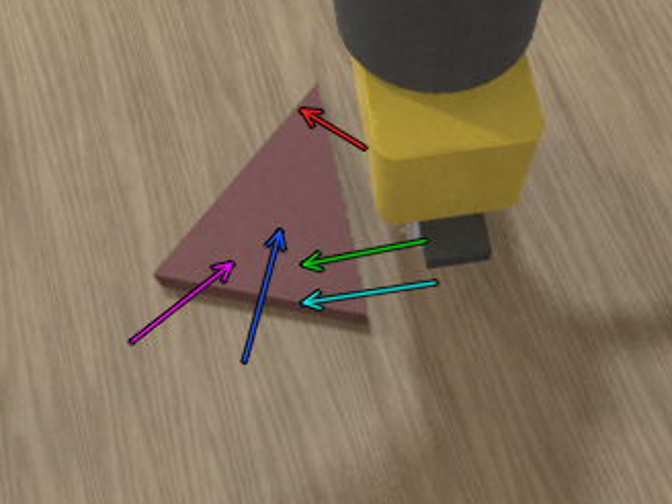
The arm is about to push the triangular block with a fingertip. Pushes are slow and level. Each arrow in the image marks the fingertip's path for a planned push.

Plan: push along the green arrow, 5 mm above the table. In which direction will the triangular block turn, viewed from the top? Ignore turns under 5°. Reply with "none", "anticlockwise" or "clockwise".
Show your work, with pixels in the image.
The push goes from (426, 240) to (303, 264).
In the image, it goes mostly left.
The center of mass is at (281, 225).
The push's line passes below the center of mass.
Pushing left, below the center of mass, turns it clockwise.
Answer: clockwise
